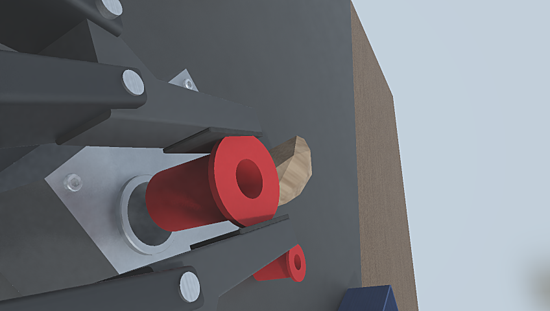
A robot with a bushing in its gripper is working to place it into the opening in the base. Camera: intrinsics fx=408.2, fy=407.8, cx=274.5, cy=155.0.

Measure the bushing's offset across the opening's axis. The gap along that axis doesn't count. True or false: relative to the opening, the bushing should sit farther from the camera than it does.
True
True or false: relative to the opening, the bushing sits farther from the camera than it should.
False
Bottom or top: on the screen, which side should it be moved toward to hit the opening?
bottom
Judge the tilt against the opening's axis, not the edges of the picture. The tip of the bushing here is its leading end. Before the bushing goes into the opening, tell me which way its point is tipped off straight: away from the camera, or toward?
Away
